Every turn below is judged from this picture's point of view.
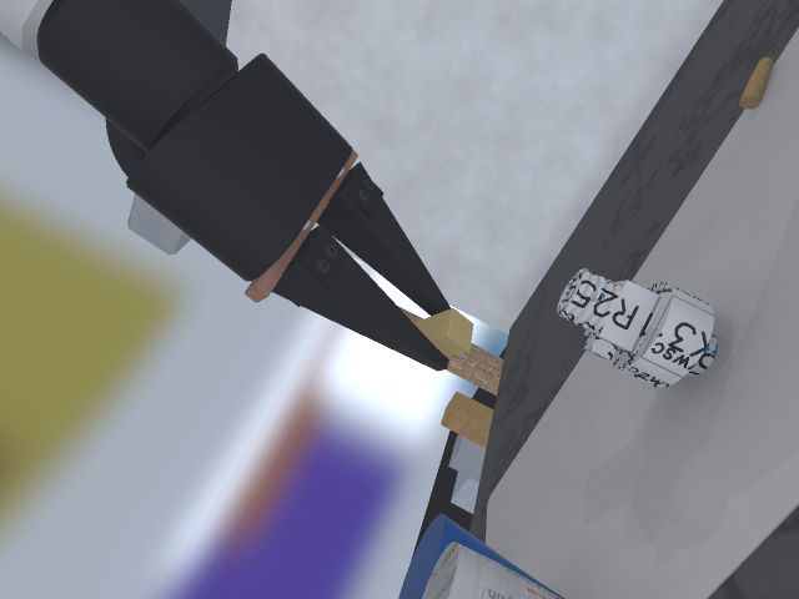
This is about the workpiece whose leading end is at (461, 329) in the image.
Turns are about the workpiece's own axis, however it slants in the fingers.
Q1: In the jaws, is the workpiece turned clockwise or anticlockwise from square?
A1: anticlockwise

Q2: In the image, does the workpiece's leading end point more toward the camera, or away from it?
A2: toward

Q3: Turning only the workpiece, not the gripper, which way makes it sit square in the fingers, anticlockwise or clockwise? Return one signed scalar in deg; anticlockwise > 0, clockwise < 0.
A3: -8
